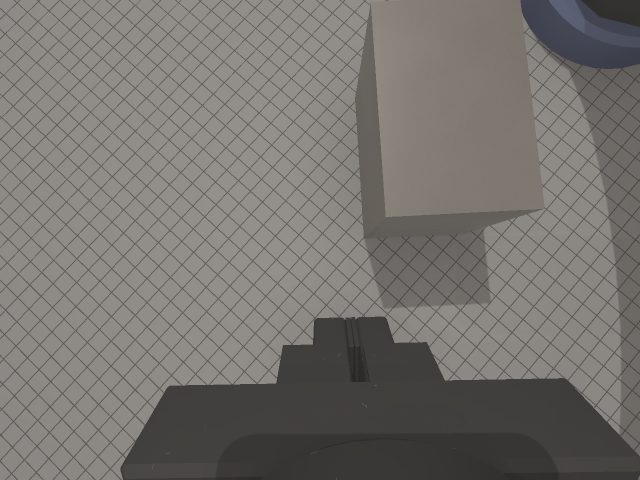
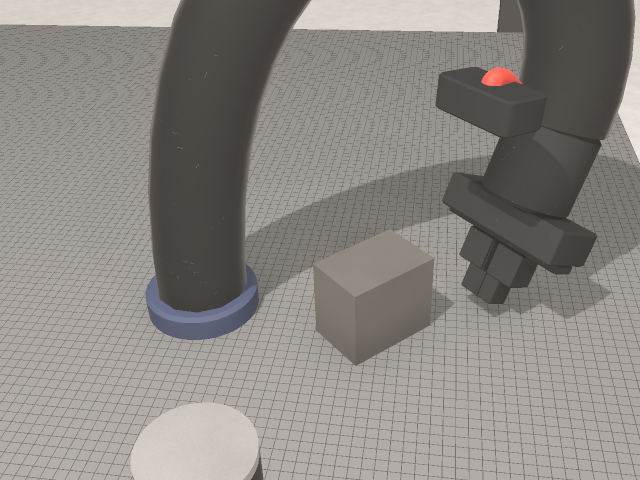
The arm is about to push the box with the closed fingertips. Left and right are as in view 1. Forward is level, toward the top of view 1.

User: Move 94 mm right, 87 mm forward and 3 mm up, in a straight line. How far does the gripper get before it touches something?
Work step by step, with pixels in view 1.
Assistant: Path of the gripper's tip: (350, 336) to (557, 141)
Height above the table: 16 mm to 19 mm
After 55 mm, a finger hits the box at (411, 231).
Answer: About 55 mm
